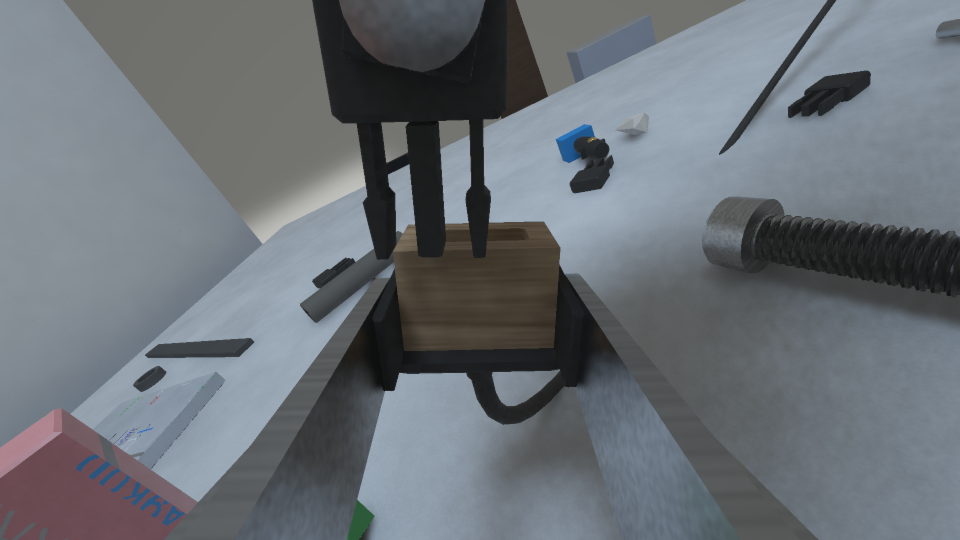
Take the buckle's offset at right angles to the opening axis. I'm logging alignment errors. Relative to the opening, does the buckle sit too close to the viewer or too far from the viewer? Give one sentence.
It sits too close to the viewer.
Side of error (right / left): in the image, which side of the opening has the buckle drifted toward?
Left
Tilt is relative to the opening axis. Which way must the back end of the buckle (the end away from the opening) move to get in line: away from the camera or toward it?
Away from the camera
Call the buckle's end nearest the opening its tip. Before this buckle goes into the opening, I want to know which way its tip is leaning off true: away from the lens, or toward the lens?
Away from the lens
